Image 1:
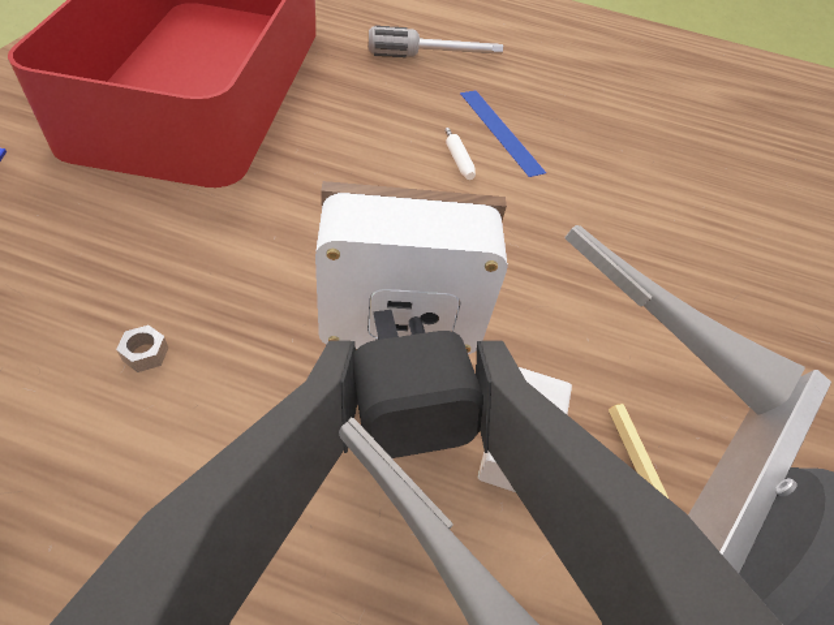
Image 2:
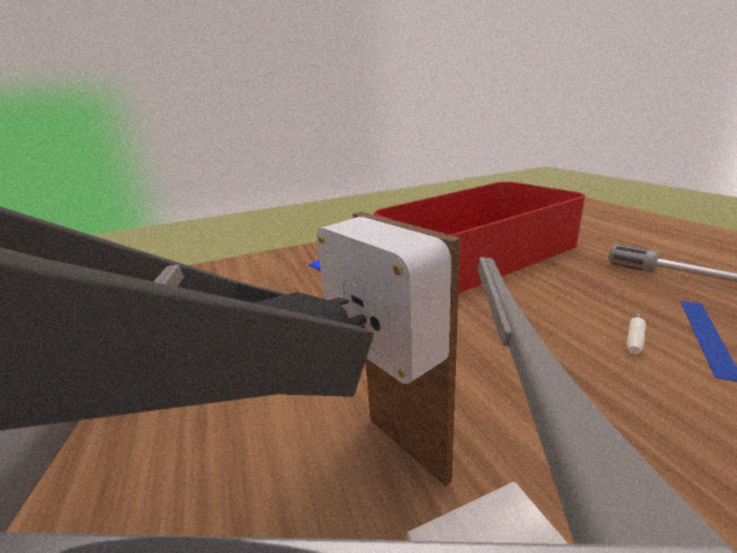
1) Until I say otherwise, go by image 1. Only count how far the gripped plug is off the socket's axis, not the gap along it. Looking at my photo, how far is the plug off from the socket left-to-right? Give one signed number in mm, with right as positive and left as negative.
-5.1 mm

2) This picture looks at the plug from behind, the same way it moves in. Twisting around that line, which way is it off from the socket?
Counterclockwise.

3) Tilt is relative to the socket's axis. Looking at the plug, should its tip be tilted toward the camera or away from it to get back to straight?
toward

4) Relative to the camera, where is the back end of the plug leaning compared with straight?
Toward the camera

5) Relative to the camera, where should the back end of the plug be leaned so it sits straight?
Away from the camera

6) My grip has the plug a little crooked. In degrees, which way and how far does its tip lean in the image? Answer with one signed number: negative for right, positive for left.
11°

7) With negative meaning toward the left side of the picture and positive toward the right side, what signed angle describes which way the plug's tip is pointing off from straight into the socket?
-11°

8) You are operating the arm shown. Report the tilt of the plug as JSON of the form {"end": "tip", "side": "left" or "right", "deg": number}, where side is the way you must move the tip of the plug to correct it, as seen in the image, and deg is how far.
{"end": "tip", "side": "right", "deg": 11}
